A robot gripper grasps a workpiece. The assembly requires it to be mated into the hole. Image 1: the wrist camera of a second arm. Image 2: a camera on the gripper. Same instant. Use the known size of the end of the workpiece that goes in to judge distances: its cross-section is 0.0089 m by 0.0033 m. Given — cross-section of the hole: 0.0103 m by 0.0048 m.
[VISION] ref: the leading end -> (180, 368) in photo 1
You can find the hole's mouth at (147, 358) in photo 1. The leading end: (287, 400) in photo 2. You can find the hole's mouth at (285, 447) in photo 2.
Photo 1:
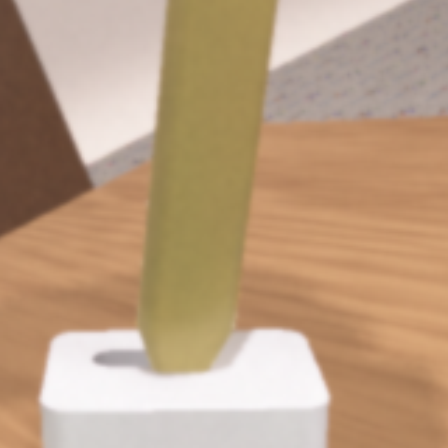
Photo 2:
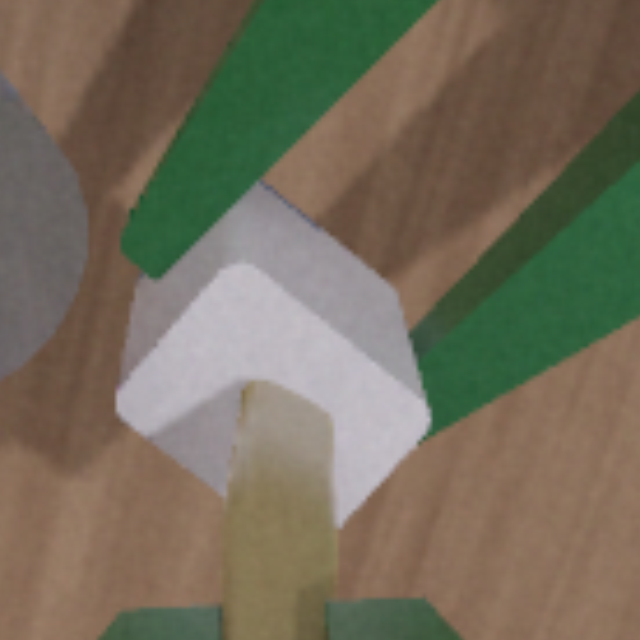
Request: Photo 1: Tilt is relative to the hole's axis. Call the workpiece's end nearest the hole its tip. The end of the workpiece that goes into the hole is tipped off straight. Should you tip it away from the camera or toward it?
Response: toward

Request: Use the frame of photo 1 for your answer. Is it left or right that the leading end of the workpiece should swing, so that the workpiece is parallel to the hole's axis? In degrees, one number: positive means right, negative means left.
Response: +6

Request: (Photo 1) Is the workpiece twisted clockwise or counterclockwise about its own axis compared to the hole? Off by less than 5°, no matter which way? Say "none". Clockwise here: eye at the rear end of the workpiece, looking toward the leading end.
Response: counterclockwise

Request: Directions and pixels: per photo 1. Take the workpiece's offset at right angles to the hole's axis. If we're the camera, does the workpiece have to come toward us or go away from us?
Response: away from us

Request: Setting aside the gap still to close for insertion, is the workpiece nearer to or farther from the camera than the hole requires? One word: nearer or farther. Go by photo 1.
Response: nearer

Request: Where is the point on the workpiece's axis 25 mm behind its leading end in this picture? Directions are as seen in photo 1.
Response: (213, 83)

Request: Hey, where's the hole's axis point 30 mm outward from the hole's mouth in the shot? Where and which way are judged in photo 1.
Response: (144, 15)

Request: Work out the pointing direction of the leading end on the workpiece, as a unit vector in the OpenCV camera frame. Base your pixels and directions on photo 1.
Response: [-0.10, 0.89, 0.43]

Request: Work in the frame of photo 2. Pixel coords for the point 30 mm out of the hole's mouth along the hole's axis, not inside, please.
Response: (294, 589)

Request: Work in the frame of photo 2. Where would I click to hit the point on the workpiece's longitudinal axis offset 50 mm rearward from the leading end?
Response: (277, 581)

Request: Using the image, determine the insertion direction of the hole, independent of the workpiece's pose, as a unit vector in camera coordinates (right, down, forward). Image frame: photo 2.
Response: [-0.04, -0.30, 0.95]

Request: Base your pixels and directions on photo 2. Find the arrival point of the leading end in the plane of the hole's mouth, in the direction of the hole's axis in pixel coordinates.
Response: (287, 398)

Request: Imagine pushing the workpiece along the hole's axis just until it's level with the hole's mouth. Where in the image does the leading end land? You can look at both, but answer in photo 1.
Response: (180, 372)
